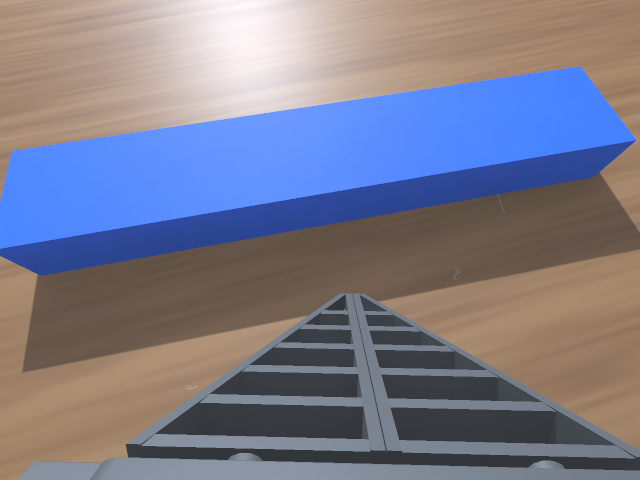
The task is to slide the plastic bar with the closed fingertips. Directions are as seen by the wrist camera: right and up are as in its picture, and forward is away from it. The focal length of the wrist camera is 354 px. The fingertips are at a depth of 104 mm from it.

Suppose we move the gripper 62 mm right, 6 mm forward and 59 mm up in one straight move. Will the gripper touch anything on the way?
No.

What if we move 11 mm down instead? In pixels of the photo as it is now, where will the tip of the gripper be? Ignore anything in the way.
(351, 337)

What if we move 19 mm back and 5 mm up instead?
(359, 295)

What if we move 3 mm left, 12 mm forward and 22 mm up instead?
(339, 226)
